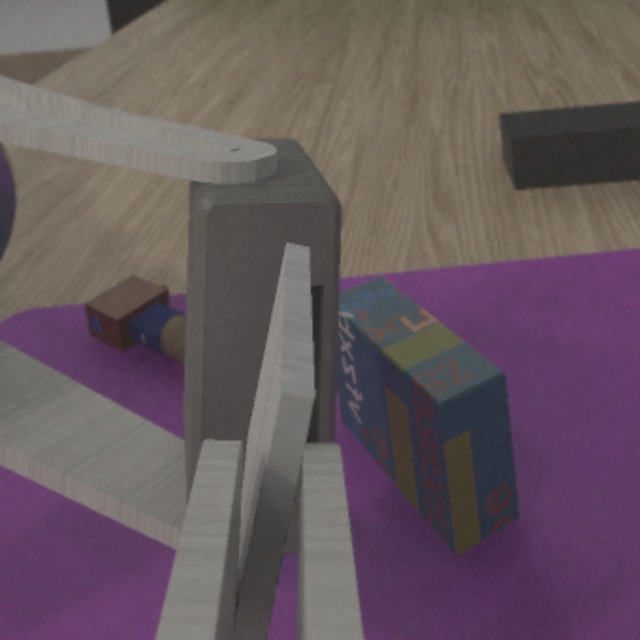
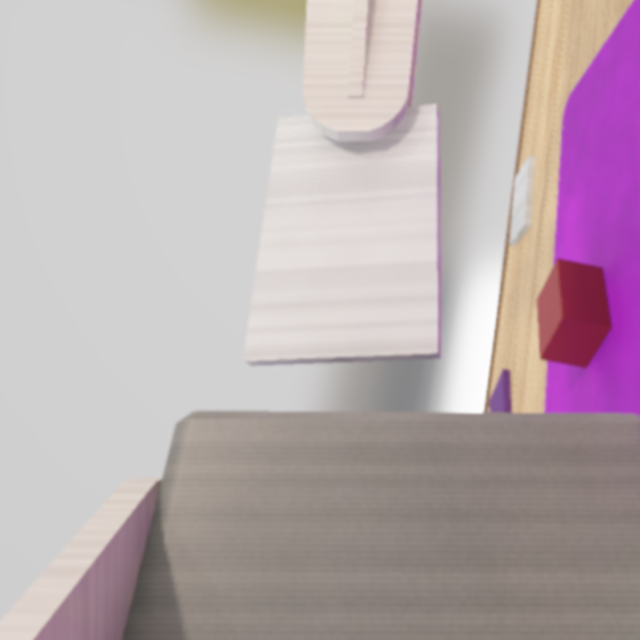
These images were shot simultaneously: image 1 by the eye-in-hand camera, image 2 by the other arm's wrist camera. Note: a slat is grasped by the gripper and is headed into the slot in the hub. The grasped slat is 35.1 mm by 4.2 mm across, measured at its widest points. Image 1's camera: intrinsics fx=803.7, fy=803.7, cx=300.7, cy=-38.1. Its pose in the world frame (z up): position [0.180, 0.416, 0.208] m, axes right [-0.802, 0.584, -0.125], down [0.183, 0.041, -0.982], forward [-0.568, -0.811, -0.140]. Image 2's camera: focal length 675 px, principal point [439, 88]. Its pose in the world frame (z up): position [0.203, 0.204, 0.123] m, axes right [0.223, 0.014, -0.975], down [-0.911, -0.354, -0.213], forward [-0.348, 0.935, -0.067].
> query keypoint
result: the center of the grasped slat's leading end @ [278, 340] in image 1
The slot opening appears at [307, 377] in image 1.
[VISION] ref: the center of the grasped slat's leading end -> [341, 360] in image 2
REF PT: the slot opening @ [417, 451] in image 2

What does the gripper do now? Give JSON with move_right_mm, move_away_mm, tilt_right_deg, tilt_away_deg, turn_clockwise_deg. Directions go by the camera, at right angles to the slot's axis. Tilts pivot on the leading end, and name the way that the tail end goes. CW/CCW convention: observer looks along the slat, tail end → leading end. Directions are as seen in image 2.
{"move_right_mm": 14.2, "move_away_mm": 7.1, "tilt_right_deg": 1, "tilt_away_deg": 9, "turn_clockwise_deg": -10}

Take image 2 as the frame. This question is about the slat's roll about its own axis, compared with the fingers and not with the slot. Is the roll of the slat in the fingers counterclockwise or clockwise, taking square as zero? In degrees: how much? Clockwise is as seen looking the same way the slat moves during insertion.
Clockwise, 9.4°
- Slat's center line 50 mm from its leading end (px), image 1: [268, 536]
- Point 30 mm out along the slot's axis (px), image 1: [340, 474]
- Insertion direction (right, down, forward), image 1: [-0.16, -0.01, 0.99]
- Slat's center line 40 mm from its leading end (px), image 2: [355, 159]
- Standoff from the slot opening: 12.6 mm
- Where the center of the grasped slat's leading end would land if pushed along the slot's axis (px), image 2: [334, 436]
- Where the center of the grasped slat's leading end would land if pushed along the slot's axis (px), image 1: [269, 310]

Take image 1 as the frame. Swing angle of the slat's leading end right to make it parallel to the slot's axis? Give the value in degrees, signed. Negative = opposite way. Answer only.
-8.6

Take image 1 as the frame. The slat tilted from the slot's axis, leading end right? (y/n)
Yes
